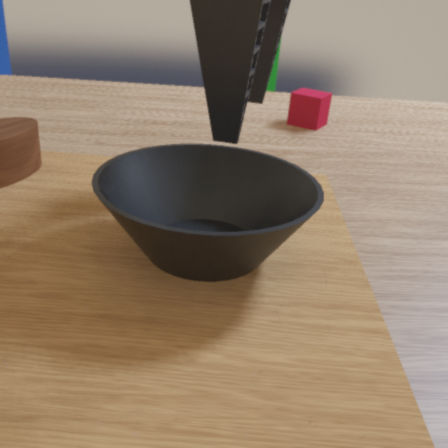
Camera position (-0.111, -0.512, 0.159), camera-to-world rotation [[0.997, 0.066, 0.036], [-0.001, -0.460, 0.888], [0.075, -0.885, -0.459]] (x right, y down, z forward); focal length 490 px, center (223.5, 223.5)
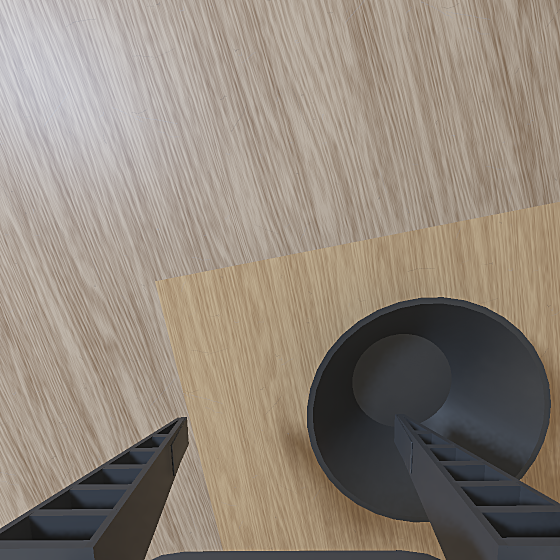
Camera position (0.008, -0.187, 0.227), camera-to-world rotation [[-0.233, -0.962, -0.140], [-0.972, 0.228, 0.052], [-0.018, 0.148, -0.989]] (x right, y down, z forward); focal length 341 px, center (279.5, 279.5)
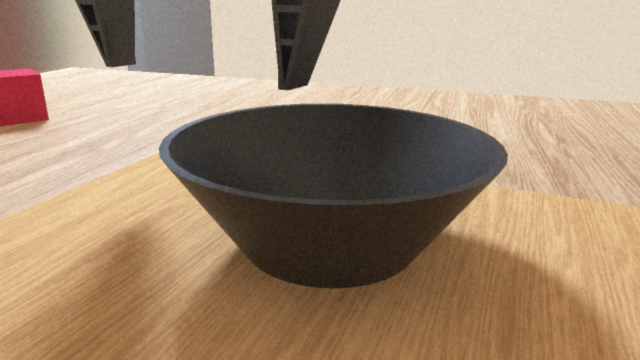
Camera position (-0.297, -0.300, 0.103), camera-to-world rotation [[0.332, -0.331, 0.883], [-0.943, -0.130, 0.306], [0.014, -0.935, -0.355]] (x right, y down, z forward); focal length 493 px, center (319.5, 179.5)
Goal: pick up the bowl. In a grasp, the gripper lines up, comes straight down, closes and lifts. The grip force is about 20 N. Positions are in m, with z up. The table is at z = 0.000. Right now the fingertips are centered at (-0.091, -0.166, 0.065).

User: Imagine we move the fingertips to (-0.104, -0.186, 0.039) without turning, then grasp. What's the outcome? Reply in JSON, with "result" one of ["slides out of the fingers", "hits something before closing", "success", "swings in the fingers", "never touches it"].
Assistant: {"result": "swings in the fingers"}

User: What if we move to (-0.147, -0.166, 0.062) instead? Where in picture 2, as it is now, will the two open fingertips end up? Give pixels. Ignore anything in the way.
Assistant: (217, 517) and (411, 516)

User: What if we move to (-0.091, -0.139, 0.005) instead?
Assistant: (175, 387) and (328, 385)
